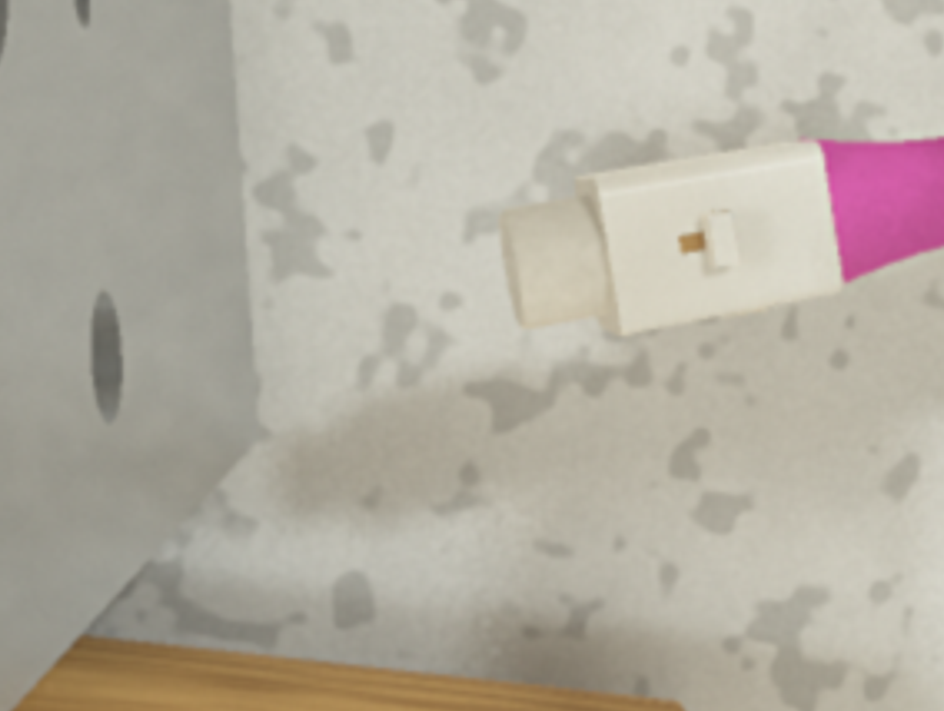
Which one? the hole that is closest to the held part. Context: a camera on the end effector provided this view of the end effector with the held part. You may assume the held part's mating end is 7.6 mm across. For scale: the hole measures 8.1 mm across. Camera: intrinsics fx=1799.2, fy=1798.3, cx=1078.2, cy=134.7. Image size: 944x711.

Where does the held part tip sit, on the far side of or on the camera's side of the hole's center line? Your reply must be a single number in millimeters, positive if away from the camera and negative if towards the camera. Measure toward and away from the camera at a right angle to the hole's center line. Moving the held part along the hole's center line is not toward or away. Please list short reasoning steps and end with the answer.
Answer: Tip at [510, 270], hole at [107, 357]
Gap along the axis ≈ 23.3 mm
Pushed straight in, it lands at [87, 304]
Its miss has a component of 17.1 px towards the camera
Scale that way ≈ 4.04 px/mm
Offset = 17.1 / 4.04 = 4.2 mm
=> -4.2
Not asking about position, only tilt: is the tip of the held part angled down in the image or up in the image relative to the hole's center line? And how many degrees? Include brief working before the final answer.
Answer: Tip at [510, 270]
20 mm back along its center line: [822, 213]
If it were straight, that would be at [834, 244]
The difference has a component of 32.5 px up in the image
At about 15.32 px/mm, that's 32.5 / 15.32 = 2.1 mm
Its back end leans asin(2.1 / 20) = 6° that way, so its tip points down in the image
=> 6 degrees down
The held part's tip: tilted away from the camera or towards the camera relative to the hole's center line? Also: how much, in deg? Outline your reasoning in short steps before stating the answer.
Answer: If it were straight, the held part would be seen about 89° from end-on
It's seen about 96° from end-on
Its back end leans 96 - 89 = 7° away from the camera, so its tip points towards the camera
=> 7 degrees towards
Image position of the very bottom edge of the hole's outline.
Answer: [110, 424]
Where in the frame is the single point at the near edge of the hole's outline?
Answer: [91, 359]
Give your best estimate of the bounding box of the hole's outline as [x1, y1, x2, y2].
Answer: [90, 290, 122, 424]
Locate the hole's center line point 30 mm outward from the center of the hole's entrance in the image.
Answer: [623, 311]
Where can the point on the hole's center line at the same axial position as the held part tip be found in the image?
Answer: [515, 321]
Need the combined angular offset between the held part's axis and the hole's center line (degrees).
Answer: 9
